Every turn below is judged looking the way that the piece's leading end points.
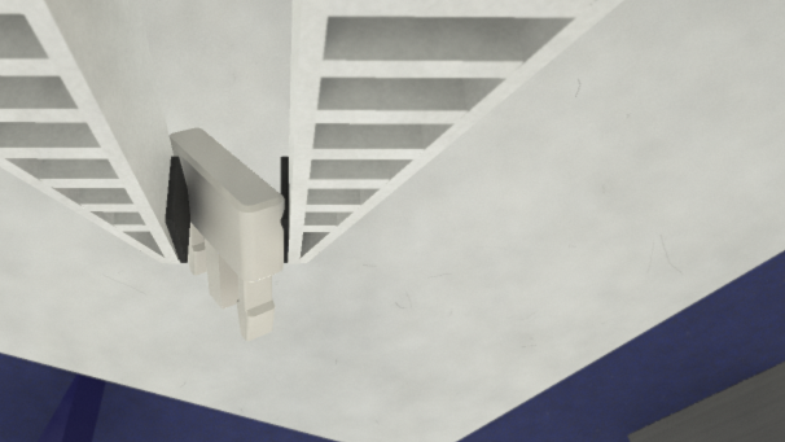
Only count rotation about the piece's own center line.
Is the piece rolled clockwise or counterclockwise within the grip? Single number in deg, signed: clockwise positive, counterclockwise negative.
-31
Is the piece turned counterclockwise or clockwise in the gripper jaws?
Counterclockwise
